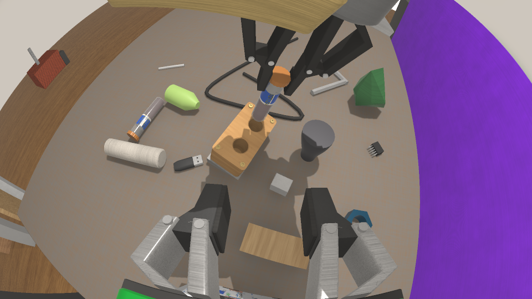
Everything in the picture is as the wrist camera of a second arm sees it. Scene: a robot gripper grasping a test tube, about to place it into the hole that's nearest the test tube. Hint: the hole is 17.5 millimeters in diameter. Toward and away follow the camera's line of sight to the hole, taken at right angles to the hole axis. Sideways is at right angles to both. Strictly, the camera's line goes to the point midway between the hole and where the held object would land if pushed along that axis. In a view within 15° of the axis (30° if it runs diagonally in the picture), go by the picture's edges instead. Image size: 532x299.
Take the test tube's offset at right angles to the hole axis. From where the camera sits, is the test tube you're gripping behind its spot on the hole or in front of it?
Behind
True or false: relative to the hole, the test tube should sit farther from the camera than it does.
False
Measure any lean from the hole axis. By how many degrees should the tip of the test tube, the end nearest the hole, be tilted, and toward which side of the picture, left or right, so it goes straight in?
2° to the left
